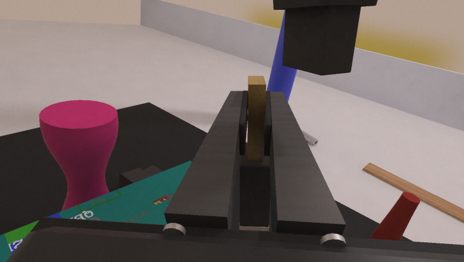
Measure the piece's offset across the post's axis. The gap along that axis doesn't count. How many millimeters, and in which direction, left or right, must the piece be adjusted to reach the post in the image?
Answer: 21 mm, left

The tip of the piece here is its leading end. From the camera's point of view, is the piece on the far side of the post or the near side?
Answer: The near side

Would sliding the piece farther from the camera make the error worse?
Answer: No

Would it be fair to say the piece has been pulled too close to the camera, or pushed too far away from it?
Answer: pulled
